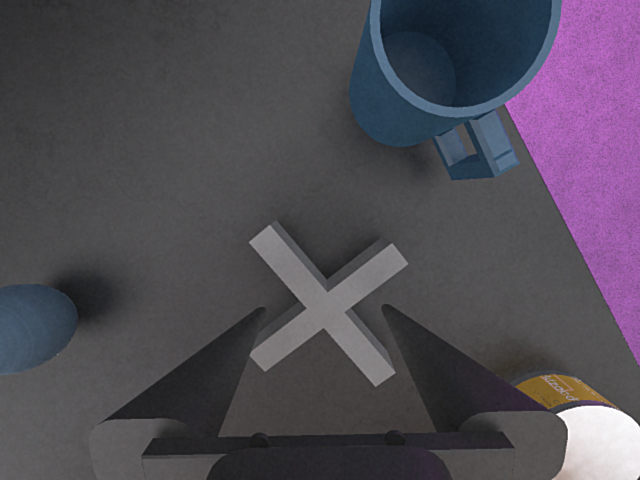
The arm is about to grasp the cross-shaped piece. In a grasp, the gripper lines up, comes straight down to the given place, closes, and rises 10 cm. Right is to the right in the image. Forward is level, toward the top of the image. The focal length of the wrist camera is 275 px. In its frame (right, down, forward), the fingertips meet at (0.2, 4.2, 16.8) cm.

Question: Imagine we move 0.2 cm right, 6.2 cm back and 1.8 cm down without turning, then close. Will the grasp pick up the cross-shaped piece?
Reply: No.

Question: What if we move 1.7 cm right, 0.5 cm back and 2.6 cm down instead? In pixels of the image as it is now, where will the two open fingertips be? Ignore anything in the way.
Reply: (297, 301) and (396, 299)

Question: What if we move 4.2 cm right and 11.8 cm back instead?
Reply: (334, 472) and (436, 470)
